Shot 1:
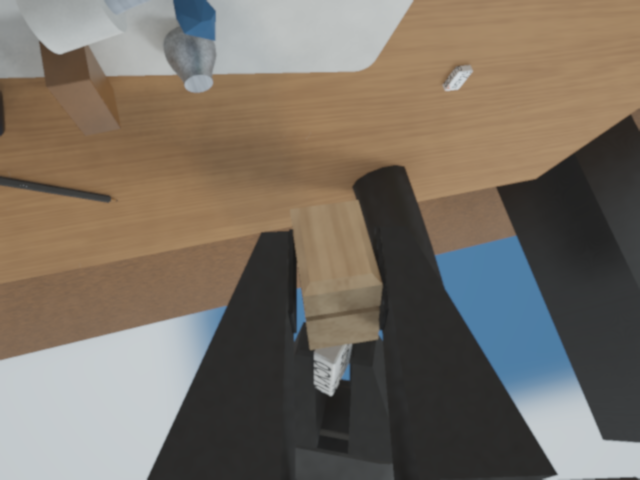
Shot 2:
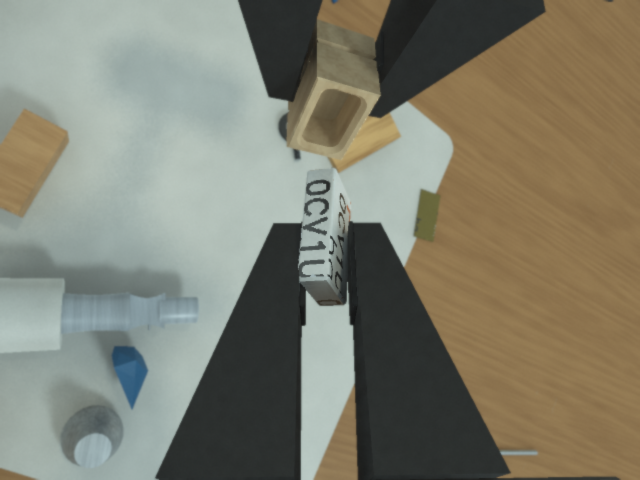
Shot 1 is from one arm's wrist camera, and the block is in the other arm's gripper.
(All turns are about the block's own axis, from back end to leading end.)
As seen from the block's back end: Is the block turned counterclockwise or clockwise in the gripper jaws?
Counterclockwise
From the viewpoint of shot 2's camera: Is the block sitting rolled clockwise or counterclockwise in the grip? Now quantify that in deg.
17° counterclockwise
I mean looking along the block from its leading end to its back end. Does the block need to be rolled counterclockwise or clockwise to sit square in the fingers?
Counterclockwise
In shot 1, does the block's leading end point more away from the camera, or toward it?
Toward
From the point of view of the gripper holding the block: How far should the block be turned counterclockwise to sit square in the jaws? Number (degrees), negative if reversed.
-17
